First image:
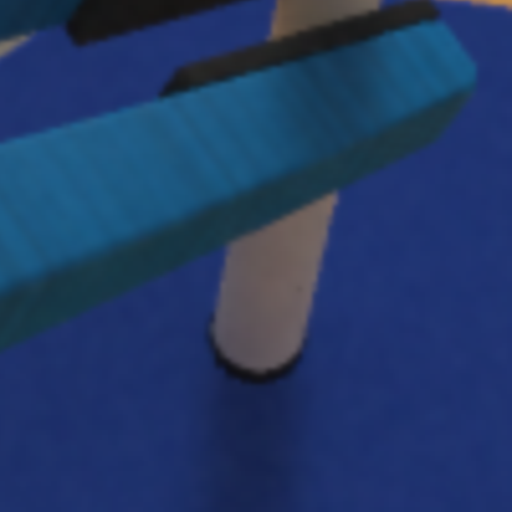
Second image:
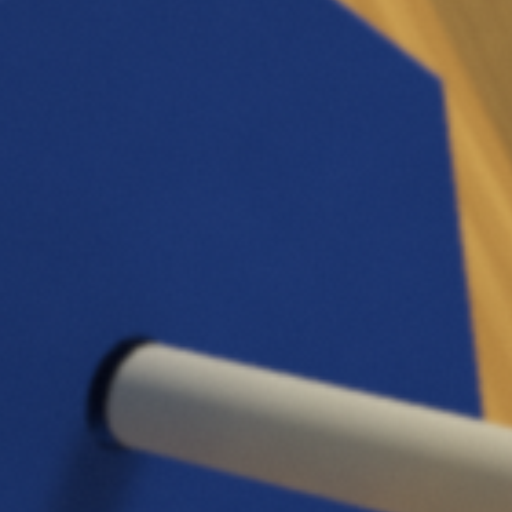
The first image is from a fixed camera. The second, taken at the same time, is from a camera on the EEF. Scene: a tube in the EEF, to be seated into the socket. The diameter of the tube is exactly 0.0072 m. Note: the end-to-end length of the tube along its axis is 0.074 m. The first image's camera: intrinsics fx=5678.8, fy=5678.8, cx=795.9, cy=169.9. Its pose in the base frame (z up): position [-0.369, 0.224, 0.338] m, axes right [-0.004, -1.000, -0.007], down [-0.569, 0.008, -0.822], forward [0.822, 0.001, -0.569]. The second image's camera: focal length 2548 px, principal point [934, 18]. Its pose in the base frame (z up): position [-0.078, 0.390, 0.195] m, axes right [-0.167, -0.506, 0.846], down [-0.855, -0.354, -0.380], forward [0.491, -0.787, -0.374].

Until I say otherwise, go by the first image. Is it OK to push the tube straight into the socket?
Yes. It's lined up and straight, so slide it straight in.
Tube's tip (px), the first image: [258, 329]
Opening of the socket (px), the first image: [257, 338]
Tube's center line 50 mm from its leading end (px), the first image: [321, 33]
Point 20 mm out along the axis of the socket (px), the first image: [281, 228]
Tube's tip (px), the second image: [144, 395]
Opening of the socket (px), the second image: [128, 393]
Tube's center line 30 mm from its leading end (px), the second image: [498, 483]
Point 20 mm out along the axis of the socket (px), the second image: [357, 449]
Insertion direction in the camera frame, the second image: [-0.90, -0.13, 0.41]
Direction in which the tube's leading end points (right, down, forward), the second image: [-0.90, -0.13, 0.41]
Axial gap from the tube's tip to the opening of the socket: 0.15 cm
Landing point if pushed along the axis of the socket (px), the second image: [128, 391]
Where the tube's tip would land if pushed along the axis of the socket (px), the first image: [256, 337]
